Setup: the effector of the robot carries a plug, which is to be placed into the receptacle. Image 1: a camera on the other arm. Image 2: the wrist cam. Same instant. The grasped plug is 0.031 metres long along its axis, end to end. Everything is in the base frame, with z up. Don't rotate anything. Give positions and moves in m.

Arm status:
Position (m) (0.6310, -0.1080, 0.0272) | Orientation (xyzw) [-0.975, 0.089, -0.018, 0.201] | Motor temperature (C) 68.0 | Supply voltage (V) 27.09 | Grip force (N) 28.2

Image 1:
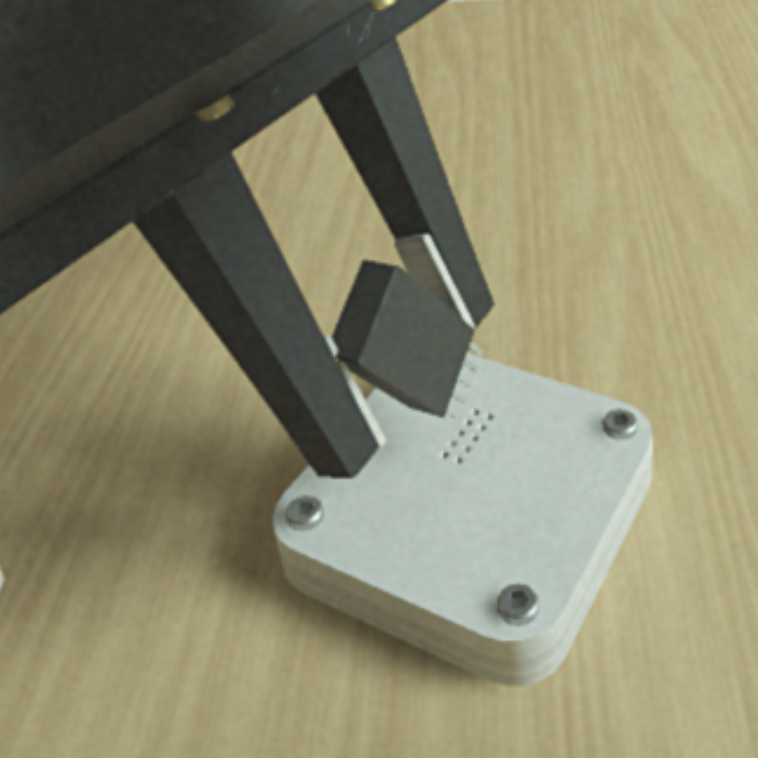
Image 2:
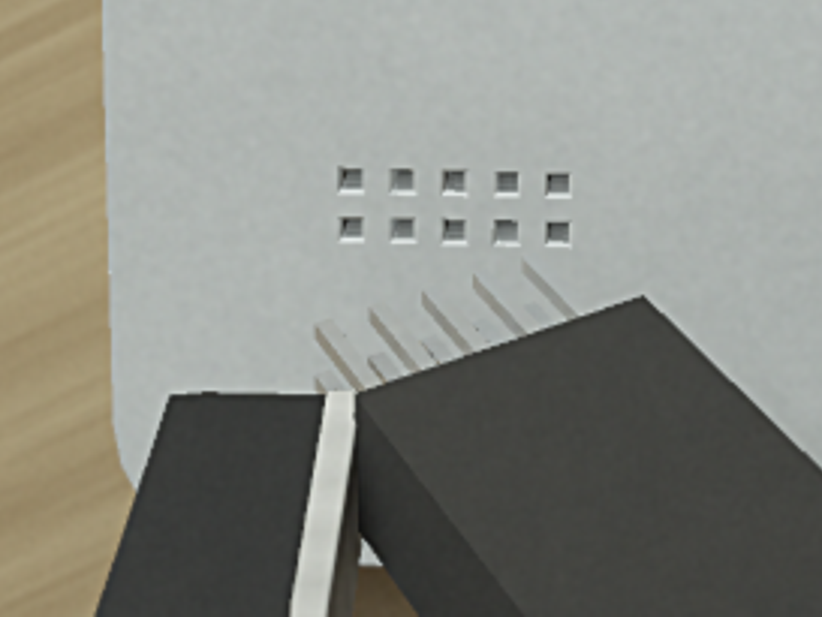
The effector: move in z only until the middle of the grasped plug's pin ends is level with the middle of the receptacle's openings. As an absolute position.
(0.6310, -0.1080, 0.0163)
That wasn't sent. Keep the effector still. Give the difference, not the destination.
(0.0000, 0.0000, 0.0000)
